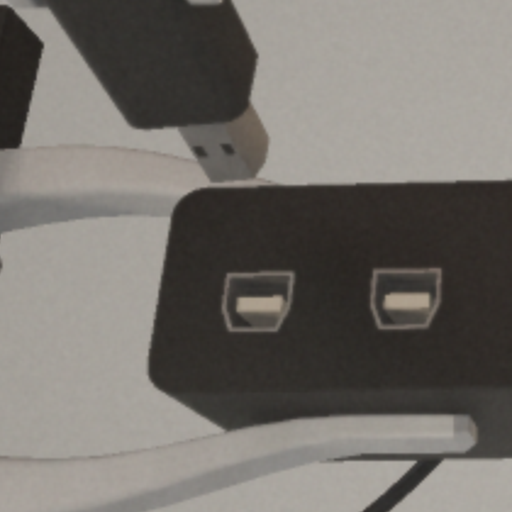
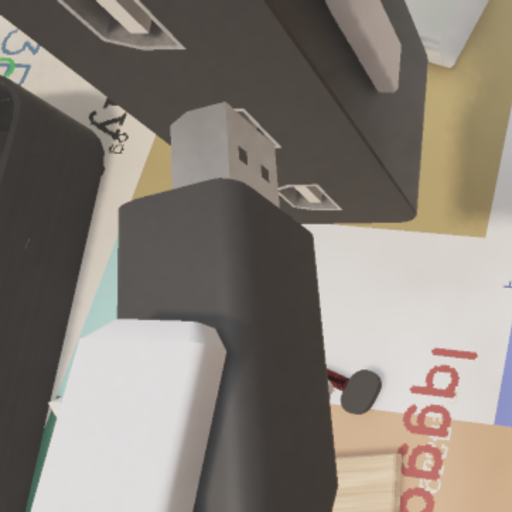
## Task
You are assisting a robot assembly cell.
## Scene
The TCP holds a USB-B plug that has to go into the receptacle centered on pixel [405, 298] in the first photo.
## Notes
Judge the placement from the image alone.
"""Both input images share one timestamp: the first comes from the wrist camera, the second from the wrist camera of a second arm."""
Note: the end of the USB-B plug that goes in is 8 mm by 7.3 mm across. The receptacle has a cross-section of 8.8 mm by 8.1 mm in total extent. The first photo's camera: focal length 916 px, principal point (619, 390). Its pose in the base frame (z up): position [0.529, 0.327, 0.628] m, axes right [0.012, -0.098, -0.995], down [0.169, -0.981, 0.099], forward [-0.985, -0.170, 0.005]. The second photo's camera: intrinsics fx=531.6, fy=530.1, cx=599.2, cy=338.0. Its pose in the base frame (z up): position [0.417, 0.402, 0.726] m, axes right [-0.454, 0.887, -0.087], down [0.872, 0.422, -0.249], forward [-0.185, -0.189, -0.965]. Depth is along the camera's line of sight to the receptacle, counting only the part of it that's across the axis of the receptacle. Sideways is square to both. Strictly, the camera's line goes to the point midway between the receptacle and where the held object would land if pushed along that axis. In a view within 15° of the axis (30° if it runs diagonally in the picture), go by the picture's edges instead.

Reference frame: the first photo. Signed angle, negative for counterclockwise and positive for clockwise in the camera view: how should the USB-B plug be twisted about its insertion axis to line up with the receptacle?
4°

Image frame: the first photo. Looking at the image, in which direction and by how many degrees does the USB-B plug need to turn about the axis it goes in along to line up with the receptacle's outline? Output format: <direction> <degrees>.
clockwise 4

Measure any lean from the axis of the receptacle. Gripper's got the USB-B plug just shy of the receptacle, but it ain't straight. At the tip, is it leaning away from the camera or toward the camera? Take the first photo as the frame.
Toward

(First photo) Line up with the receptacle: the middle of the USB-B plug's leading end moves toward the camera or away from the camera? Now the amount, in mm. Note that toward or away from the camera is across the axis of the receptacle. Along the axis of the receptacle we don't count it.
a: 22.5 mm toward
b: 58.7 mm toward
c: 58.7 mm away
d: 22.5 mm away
a

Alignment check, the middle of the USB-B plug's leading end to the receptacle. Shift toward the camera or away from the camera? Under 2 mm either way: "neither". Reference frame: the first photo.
Toward

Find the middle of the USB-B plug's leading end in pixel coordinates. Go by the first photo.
(237, 162)

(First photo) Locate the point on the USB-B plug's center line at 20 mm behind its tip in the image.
(163, 35)

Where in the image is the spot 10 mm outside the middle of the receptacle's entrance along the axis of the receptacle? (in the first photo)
(385, 267)

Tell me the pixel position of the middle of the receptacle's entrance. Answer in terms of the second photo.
(235, 129)

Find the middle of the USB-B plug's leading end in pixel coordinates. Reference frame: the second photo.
(221, 131)

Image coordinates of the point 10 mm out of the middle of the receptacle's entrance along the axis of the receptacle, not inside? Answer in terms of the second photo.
(225, 186)

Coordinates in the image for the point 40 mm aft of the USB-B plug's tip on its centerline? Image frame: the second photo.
(238, 476)

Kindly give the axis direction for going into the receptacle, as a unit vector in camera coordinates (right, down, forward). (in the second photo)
[-0.02, -0.97, 0.25]

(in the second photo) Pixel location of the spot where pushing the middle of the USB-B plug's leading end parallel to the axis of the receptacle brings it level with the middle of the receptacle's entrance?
(240, 27)

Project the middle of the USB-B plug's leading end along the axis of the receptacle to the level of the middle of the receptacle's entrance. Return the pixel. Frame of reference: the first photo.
(280, 217)

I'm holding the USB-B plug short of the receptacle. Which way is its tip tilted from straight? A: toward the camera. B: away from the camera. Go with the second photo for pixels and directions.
B
